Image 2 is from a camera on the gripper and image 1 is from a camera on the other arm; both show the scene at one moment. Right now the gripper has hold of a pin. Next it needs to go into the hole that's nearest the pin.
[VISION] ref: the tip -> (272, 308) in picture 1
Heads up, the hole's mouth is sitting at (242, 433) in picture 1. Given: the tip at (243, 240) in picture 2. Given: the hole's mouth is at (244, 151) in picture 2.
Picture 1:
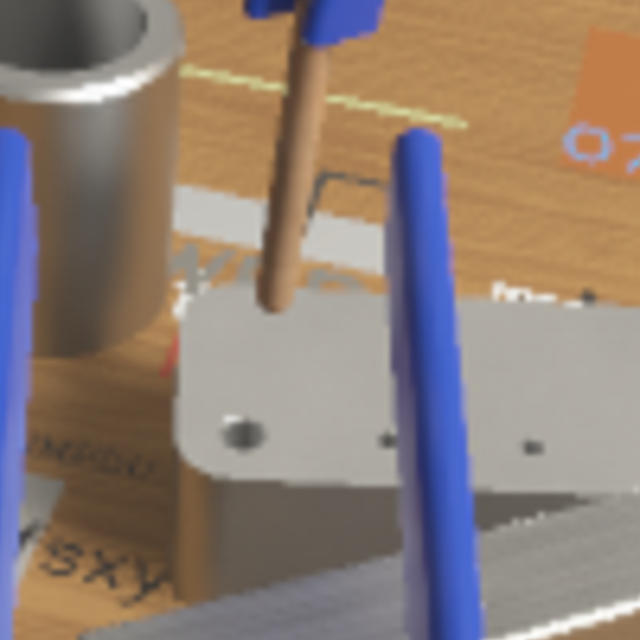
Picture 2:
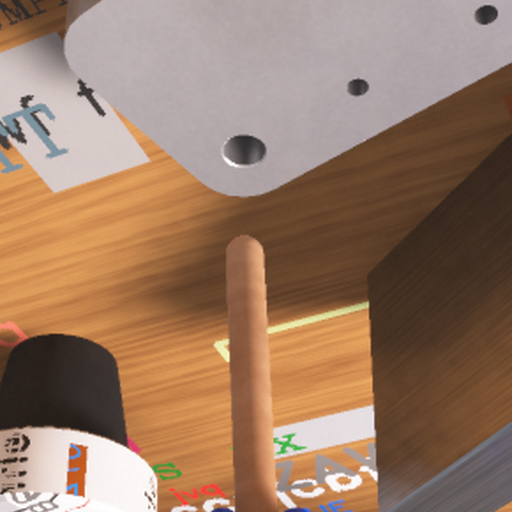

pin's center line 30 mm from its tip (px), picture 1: (300, 116)
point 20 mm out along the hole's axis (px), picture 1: (253, 316)
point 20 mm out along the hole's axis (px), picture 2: (243, 264)
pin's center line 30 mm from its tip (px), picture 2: (252, 435)
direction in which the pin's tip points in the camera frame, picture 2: [-0.04, -0.89, 0.46]
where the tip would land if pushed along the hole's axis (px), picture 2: (244, 131)
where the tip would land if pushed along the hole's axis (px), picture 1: (261, 419)
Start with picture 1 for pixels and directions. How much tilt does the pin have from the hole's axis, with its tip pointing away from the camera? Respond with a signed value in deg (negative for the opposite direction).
1
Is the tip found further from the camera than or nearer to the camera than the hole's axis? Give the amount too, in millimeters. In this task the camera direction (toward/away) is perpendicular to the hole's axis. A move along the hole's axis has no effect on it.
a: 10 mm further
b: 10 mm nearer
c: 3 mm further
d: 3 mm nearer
c
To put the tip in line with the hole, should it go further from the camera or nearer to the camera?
nearer
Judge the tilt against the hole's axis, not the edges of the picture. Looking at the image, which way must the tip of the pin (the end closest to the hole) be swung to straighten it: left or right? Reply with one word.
right
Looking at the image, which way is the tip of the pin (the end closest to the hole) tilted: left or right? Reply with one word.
left
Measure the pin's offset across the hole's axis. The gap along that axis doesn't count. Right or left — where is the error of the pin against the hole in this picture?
Right
